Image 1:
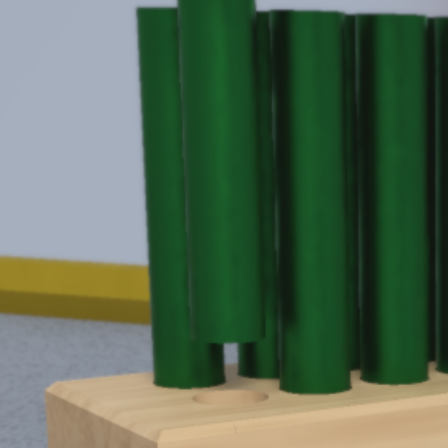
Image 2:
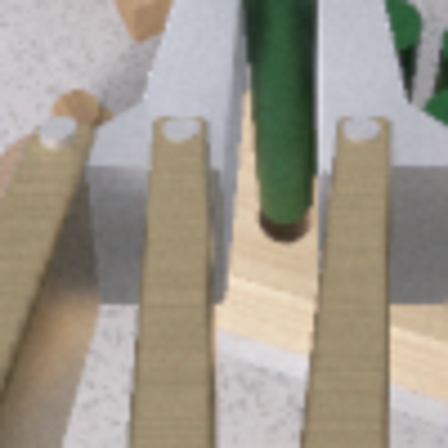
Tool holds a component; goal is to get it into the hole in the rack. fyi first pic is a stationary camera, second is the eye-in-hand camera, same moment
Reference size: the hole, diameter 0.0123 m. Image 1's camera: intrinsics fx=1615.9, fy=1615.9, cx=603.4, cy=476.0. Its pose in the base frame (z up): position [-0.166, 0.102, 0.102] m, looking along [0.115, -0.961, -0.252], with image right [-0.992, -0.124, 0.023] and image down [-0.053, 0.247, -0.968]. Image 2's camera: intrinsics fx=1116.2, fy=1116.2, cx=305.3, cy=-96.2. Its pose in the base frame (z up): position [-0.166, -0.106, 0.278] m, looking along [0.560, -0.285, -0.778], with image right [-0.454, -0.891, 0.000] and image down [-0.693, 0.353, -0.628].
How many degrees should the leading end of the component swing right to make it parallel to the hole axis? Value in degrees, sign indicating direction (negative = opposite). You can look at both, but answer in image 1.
0

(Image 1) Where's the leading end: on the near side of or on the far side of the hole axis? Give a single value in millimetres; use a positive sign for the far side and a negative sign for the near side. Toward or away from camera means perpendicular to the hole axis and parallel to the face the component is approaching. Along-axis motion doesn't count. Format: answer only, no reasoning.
0.2

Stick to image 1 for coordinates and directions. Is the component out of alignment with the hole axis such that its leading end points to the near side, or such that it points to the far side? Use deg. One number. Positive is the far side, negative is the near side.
0
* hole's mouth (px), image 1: (230, 397)
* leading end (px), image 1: (228, 337)
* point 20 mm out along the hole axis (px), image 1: (226, 275)
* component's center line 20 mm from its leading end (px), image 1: (224, 212)
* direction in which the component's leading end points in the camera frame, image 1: [-0.02, 0.97, 0.25]
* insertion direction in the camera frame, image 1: [-0.02, 0.97, 0.25]
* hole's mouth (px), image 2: (286, 216)
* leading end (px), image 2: (285, 196)
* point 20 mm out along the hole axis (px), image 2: (284, 176)
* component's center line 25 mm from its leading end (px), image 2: (284, 141)
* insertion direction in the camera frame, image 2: [0.00, 0.63, 0.78]
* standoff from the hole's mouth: 10.0 mm
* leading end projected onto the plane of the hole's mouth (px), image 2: (286, 215)
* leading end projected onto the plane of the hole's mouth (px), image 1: (230, 397)

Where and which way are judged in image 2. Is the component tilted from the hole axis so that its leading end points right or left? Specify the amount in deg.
0°
